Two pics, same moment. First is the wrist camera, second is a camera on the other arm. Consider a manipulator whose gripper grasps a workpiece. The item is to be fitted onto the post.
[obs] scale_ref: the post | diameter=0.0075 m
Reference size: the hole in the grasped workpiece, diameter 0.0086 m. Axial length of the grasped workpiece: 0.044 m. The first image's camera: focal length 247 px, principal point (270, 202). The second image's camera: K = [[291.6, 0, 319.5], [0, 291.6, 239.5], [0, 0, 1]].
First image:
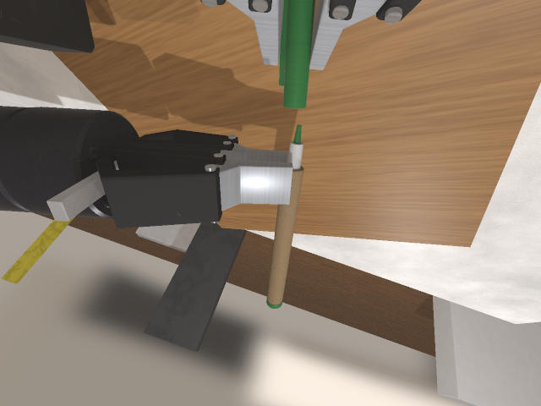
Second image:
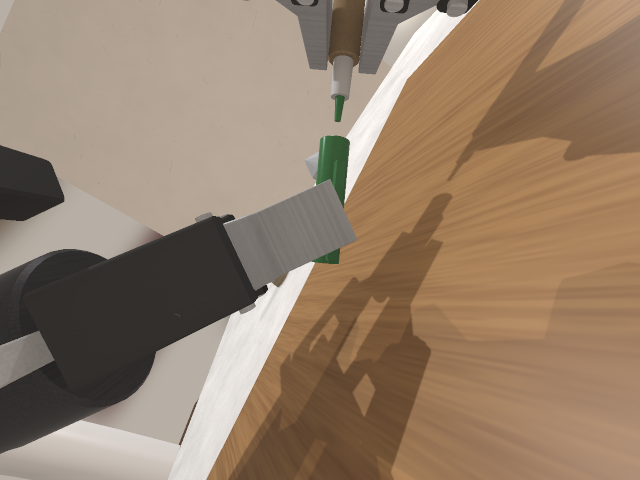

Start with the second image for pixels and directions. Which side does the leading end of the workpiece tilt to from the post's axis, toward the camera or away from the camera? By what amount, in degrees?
away, 3.7°

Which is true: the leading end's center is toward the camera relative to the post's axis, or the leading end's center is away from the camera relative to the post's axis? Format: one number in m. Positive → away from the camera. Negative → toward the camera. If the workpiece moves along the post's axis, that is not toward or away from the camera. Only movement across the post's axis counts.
-0.0035

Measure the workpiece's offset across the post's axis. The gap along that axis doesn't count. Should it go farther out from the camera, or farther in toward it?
Farther out from the camera, 3.5 mm.

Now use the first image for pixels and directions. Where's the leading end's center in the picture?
(294, 107)

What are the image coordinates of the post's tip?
(299, 125)

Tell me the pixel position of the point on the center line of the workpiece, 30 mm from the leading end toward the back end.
(299, 29)

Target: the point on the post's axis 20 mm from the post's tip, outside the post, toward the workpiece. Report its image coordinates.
(305, 79)

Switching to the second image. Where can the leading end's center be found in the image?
(335, 140)

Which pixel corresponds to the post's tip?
(337, 121)

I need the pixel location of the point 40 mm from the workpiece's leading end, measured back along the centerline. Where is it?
(324, 251)

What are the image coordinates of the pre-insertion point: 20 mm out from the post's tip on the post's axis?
(332, 175)

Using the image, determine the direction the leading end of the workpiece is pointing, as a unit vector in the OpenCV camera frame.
[0.09, -1.00, 0.01]

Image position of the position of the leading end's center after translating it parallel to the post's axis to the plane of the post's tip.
(337, 117)

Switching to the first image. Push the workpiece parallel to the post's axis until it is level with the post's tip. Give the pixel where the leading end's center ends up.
(292, 124)
